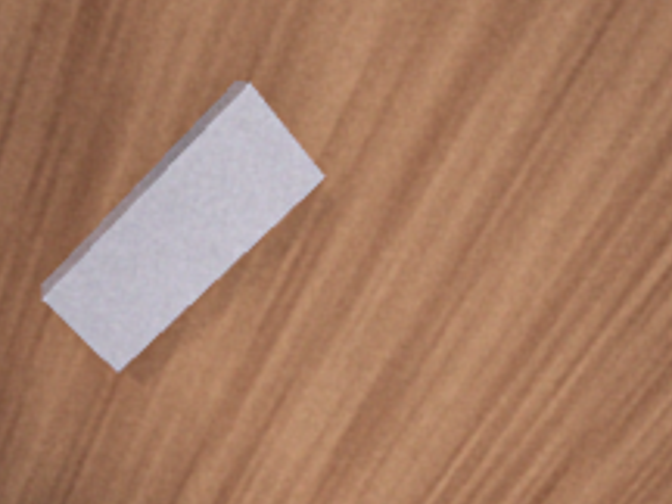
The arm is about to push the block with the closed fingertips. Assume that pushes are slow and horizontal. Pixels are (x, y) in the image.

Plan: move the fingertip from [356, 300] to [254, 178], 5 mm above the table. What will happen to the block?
It slides, and turns counterclockwise by about 45° (seen from above).
